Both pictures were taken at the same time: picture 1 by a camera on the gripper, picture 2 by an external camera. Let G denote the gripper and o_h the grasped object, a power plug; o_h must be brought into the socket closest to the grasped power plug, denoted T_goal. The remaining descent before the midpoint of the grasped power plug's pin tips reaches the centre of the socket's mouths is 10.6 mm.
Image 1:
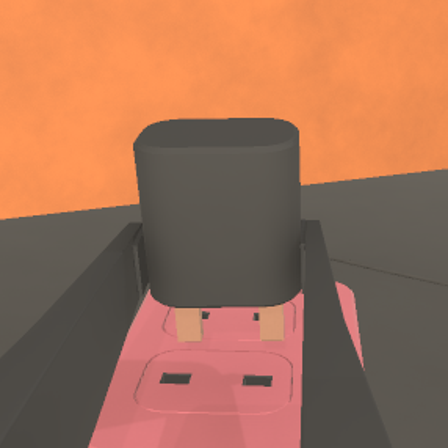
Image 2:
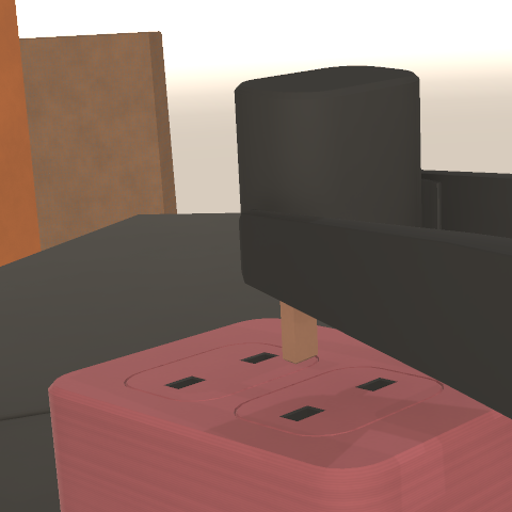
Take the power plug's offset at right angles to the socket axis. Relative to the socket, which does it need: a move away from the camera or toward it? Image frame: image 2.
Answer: toward
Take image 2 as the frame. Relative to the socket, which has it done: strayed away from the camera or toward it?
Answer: away
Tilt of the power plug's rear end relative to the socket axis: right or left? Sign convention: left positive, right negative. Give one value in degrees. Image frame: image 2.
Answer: -2
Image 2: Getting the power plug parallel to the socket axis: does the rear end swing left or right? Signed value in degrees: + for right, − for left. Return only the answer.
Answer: -2
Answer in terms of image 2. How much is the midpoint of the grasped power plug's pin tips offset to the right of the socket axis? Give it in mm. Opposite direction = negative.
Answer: 0
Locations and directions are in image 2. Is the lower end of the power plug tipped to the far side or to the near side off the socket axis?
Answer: far side
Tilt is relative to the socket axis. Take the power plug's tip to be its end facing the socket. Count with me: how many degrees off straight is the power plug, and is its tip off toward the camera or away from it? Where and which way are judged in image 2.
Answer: 6 degrees, away from the camera.
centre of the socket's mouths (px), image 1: (216, 379)
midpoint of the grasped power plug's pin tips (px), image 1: (231, 338)
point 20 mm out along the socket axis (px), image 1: (216, 312)
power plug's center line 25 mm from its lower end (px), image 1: (226, 255)
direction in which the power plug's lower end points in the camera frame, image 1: [0.01, 0.91, 0.42]
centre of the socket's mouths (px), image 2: (340, 398)
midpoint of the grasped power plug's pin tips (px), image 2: (338, 343)
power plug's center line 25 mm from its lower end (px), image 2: (334, 231)
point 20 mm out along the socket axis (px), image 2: (334, 306)
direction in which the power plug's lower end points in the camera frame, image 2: [0.01, 0.97, 0.24]
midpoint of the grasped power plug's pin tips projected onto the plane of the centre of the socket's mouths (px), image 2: (341, 390)
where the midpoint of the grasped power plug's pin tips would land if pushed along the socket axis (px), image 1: (231, 373)
